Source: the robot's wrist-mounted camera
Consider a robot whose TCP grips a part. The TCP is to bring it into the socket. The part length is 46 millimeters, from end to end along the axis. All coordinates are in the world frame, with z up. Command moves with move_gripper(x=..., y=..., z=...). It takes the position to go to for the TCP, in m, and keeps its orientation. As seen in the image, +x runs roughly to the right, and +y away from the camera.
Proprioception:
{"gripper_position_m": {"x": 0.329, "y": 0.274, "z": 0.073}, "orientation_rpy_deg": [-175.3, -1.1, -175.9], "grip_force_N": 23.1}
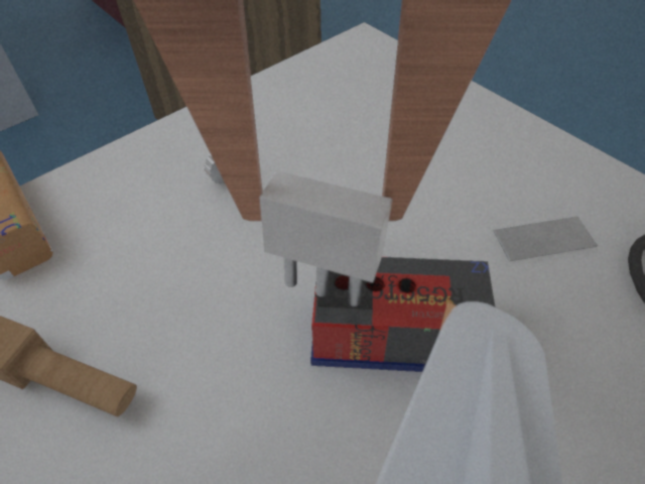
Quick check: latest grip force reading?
23.1 N
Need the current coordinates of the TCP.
{"x": 0.329, "y": 0.274, "z": 0.073}
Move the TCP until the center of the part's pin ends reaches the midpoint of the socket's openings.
move_gripper(x=0.349, y=0.284, z=0.066)
